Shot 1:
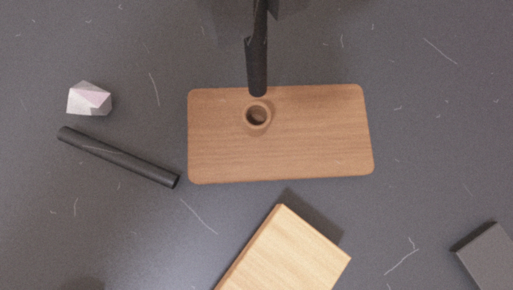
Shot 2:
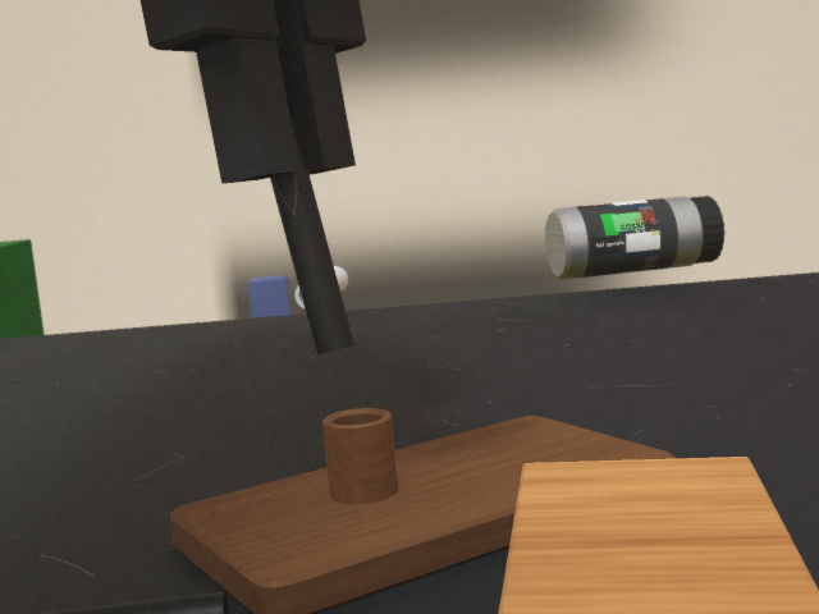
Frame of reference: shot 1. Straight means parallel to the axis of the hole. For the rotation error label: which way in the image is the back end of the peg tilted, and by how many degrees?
Left, 7°

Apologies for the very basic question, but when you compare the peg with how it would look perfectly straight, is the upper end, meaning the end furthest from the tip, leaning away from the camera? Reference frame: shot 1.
Yes

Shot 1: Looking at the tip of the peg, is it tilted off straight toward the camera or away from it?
Toward

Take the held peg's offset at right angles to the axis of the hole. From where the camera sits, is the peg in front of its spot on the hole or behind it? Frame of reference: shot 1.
behind

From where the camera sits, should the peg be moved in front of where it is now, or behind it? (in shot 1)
in front

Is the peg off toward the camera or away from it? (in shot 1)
away

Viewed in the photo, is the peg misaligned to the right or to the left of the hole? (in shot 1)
Left

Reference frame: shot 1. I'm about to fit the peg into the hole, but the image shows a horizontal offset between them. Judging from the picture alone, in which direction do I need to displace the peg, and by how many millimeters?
Right, 1.4 mm.

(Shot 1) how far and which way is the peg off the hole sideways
1.4 mm left
